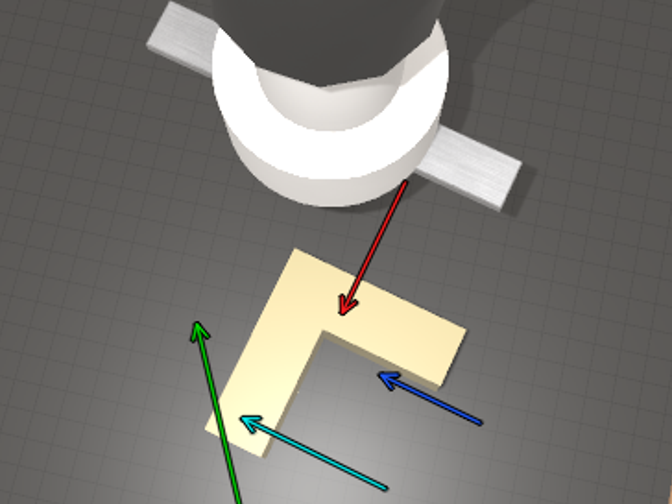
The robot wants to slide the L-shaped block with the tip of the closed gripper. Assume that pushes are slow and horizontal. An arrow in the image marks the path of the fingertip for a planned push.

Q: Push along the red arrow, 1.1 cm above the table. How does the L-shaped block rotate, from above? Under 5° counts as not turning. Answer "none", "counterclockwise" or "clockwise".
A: none
